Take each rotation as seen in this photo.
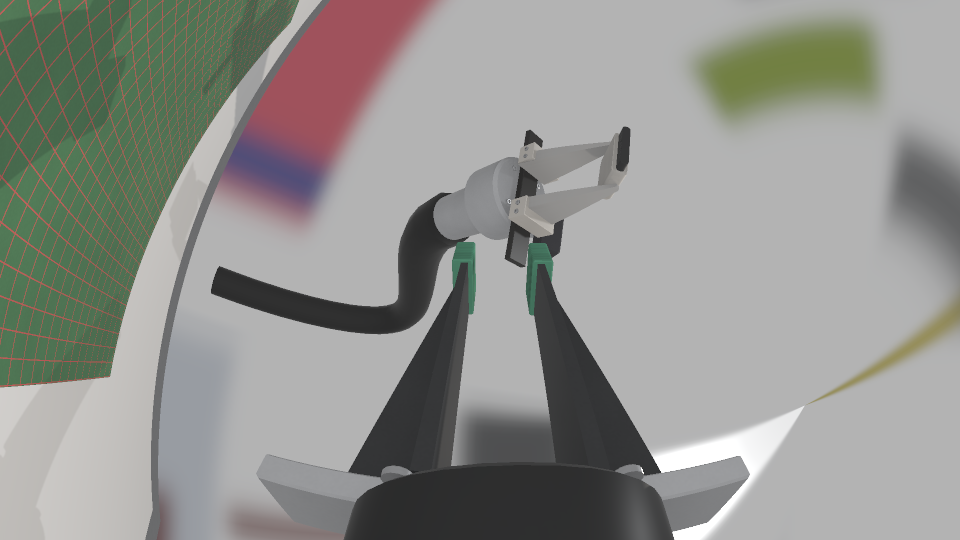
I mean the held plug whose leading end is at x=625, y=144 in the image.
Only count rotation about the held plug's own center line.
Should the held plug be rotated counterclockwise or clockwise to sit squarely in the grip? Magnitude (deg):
5° counterclockwise
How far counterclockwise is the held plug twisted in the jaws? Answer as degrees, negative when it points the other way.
-5
